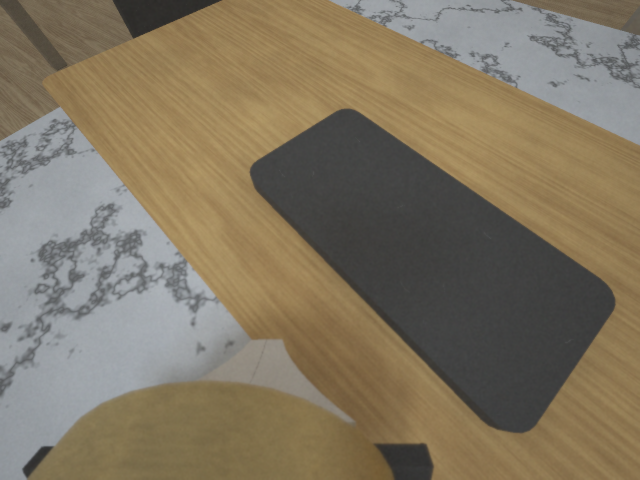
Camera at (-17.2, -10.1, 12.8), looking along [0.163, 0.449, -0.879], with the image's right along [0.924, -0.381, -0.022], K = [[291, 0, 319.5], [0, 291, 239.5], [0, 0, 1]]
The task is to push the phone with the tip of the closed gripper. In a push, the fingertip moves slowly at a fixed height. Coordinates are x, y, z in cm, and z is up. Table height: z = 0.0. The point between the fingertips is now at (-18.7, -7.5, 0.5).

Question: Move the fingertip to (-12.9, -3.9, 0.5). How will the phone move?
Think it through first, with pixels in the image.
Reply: The push goes from (267, 347) to (358, 228).
In the image, it goes mostly up.
The center of mass is at (405, 228).
The push's line passes left of the center of mass.
Pushing up, left of the center of mass, turns it clockwise.
Answer: It slides, and turns clockwise by about 15° (seen from above).
